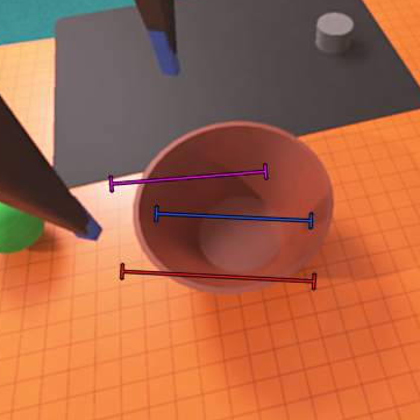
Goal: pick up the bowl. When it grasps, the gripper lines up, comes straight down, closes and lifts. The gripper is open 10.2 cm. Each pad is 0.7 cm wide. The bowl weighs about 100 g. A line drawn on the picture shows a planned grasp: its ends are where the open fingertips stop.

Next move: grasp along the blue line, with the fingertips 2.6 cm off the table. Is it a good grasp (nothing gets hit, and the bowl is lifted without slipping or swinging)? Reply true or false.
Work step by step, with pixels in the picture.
Open fingertips: (156, 213) and (311, 220)
Way in: a finger hits the bowl at (141, 189).
Answer: false
